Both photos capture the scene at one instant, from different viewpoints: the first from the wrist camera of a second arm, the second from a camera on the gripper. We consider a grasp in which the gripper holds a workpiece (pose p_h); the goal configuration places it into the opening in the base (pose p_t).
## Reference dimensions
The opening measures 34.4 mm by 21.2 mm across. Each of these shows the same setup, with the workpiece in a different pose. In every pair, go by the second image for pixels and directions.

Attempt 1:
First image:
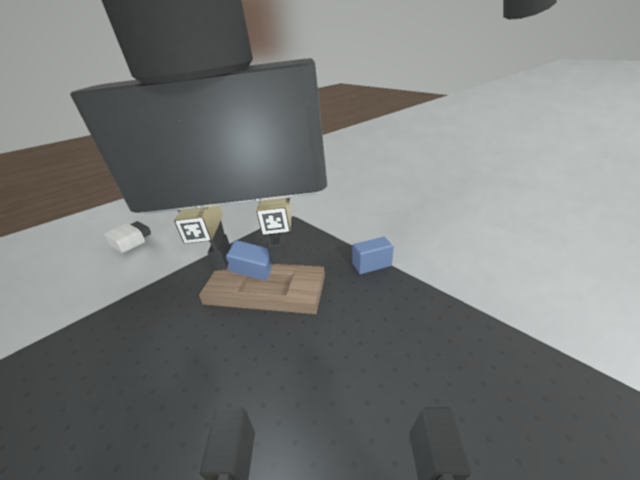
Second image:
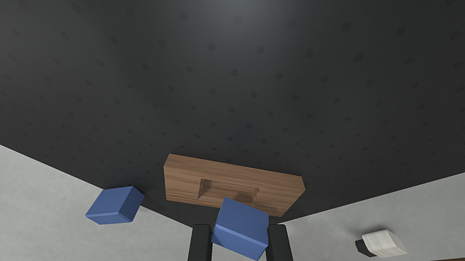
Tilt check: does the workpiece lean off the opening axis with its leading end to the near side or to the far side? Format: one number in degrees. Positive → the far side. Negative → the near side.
16.8
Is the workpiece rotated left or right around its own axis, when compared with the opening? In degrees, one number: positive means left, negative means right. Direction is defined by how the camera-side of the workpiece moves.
-3.2
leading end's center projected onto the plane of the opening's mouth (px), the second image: [243, 199]

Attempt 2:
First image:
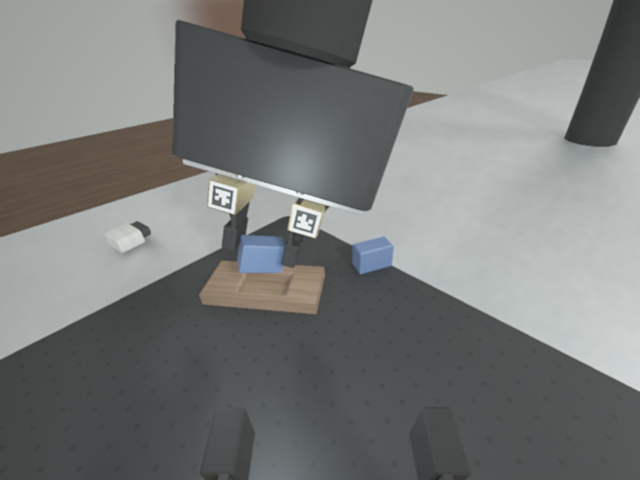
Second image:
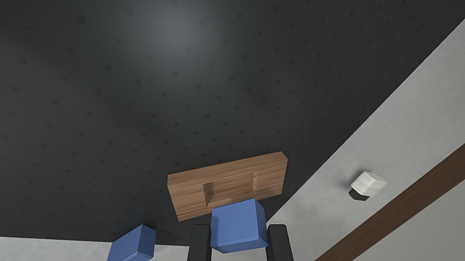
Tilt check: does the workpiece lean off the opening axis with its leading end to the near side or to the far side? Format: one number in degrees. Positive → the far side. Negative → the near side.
-6.2
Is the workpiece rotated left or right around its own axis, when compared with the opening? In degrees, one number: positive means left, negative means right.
27.7
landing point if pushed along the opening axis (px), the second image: [230, 184]
